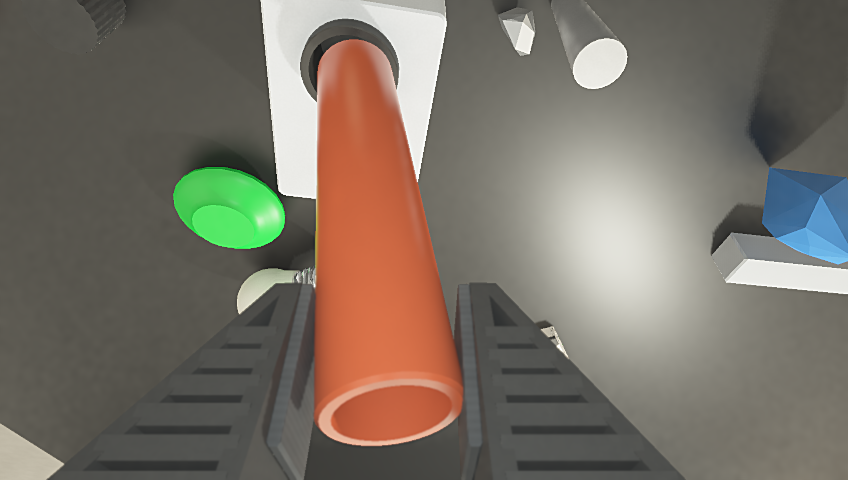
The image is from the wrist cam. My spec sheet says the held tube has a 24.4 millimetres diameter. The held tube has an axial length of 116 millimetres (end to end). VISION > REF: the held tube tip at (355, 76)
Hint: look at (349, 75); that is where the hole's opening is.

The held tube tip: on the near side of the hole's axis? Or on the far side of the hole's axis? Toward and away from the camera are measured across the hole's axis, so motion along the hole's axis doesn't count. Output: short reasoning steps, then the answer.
Leading end at (355, 76), hole at (349, 75)
Gap along the axis ≈ 9.7 mm
Pushed straight in, it lands at (358, 63)
Its miss has a component of 14.5 px to the near side
Scale that way ≈ 2.67 px/mm
Offset = 14.5 / 2.67 = 5.4 mm
Answer: near side
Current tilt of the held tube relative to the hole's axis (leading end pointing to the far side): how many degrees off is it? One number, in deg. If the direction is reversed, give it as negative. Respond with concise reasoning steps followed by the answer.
Leading end at (355, 76)
50 mm back along its center line: (365, 166)
If it were straight, that would be at (335, 170)
The difference has a component of 9.0 px to the near side
At about 3.07 px/mm, that's 9.0 / 3.07 = 2.9 mm
Its tail end leans asin(2.9 / 50) = 3° that way, so its leading end points to the far side
Answer: 3
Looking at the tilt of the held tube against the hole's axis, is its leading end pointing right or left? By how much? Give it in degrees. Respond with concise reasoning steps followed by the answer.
Leading end at (355, 76)
50 mm back along its center line: (365, 166)
If it were straight, that would be at (335, 170)
The difference has a component of 27.9 px right
At about 3.96 px/mm, that's 27.9 / 3.96 = 7.0 mm
Its tail end leans asin(7.0 / 50) = 8° that way, so its leading end points left
Answer: left, 8°
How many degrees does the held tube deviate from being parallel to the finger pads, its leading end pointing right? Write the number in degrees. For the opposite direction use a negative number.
-9
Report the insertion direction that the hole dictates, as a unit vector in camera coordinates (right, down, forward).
[0.00, -0.72, 0.69]
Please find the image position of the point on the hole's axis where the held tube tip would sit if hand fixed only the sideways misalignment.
(346, 89)
